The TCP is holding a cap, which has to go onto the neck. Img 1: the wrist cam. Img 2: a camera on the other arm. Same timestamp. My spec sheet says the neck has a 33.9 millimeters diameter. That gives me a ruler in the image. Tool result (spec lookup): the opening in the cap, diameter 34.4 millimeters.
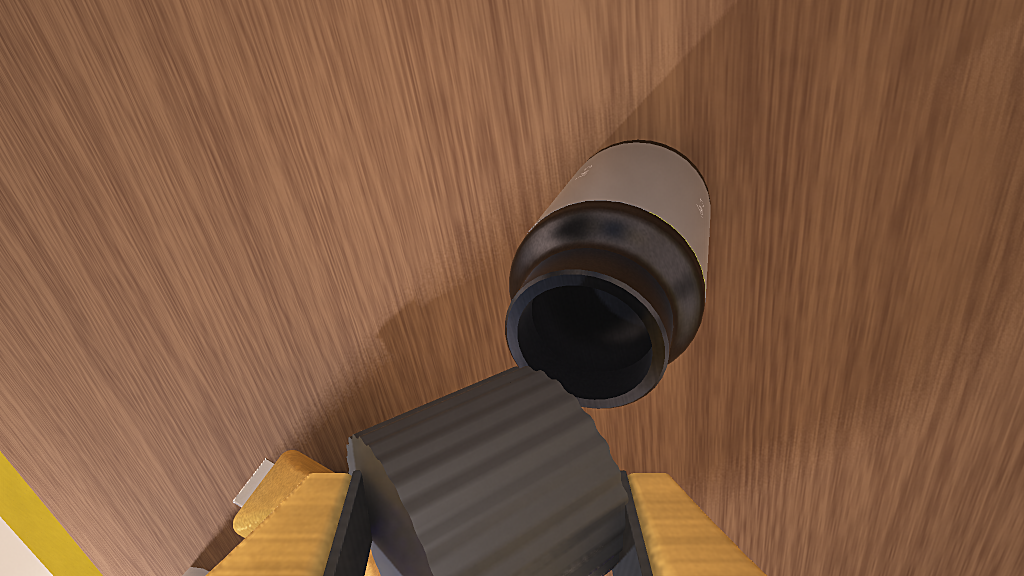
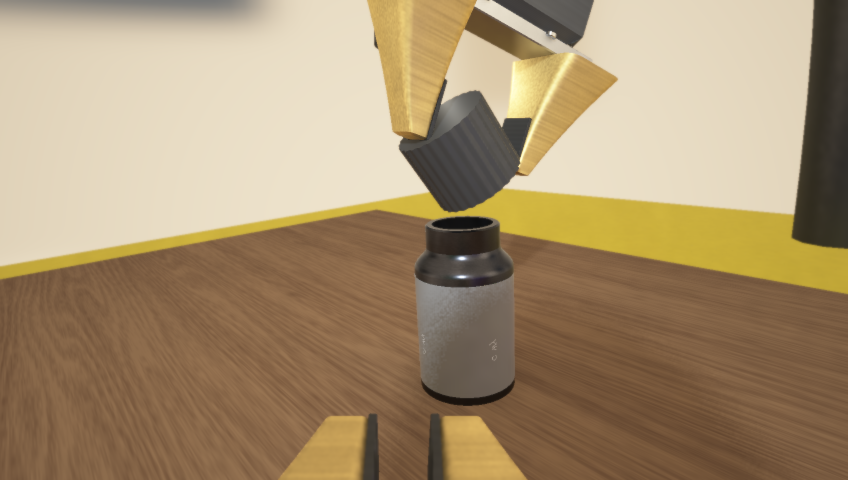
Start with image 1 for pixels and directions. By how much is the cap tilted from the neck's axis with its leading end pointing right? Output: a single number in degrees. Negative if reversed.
+34
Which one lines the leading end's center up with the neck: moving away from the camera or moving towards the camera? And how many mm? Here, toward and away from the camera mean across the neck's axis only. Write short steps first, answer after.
Image 1: leading end at (552, 465), neck at (581, 345)
Image 2: leading end at (478, 181), neck at (462, 222)
Let g be the gap along the axis, d the offset away from image 1's camera, and s the offset to the right in image 1
s ≈ 2.8 mm
In image 1 it looks 22.4 mm out along the axis: 0.61 g + 0.79 d - 0.02 s = 22.4
In image 2 it looks 17.0 mm out along the axis: 0.98 g - 0.19 d + 0.08 s = 17.0
Solving: g = 19.7 mm, d = 13.2 mm
Answer: Towards, 13.2 mm
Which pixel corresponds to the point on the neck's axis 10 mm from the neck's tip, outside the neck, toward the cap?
(569, 376)
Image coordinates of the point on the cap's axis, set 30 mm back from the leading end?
(402, 551)
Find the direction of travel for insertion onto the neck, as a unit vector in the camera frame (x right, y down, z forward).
[0.34, -0.47, 0.81]
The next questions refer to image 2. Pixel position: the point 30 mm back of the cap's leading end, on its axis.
(440, 123)
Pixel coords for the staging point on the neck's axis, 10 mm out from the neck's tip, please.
(461, 200)
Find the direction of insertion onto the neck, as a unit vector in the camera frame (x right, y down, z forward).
[0.05, 0.97, 0.24]
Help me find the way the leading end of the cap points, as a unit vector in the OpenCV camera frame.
[0.55, 0.71, 0.43]
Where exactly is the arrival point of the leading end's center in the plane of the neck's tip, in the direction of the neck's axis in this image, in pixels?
(480, 227)
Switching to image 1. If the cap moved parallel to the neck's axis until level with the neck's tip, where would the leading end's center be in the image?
(577, 396)
